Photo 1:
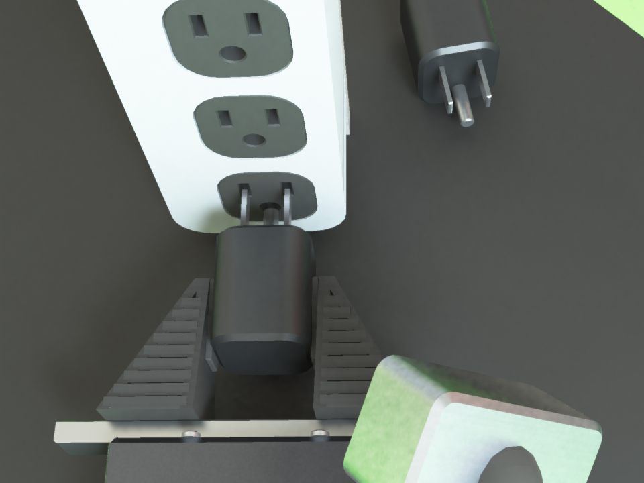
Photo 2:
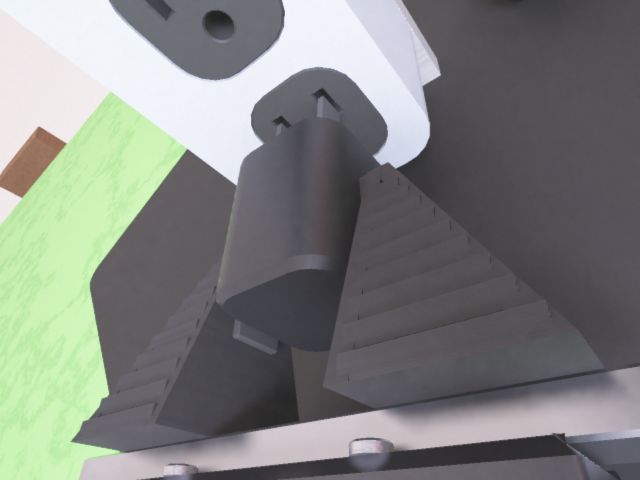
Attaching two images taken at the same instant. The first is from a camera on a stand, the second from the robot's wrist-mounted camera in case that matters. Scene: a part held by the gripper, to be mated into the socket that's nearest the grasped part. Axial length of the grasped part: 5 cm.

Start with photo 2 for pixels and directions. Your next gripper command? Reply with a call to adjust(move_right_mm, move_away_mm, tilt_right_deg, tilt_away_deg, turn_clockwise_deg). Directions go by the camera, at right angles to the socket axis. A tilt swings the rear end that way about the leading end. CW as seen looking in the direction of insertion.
adjust(-0.3, 0.2, 0, 0, 0)
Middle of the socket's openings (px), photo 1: (268, 198)
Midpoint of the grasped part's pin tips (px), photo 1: (269, 201)
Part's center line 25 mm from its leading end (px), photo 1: (266, 276)
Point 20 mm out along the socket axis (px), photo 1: (265, 257)
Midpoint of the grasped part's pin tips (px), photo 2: (321, 132)
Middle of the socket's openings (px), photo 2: (320, 130)
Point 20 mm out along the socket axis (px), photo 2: (317, 189)
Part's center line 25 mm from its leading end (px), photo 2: (318, 209)
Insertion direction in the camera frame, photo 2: [0.03, -0.81, 0.59]
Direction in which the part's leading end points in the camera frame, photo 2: [0.03, -0.81, 0.59]
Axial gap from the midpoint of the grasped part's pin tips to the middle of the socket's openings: 1.1 mm
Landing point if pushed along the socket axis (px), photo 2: (321, 129)
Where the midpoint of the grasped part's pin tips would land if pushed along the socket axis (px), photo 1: (269, 198)
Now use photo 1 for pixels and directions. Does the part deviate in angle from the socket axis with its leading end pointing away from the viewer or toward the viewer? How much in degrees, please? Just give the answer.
0.1° away
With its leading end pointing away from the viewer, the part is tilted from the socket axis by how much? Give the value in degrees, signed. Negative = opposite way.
+0.1
